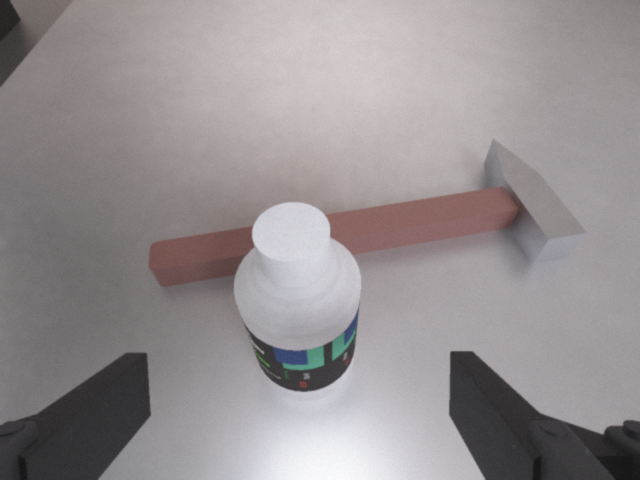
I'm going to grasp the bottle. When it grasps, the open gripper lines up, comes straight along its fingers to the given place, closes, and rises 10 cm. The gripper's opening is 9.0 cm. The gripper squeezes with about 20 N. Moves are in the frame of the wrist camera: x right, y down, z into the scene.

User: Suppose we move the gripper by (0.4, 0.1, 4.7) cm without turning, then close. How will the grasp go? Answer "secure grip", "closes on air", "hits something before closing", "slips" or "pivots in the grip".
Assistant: slips

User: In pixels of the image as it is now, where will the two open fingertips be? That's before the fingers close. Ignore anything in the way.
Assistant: (206, 347) and (421, 346)

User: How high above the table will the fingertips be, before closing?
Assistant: 5.9 cm

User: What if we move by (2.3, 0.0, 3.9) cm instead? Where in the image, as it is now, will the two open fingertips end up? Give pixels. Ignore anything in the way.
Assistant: (249, 349) and (476, 347)

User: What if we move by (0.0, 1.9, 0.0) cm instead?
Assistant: (149, 448) and (449, 448)
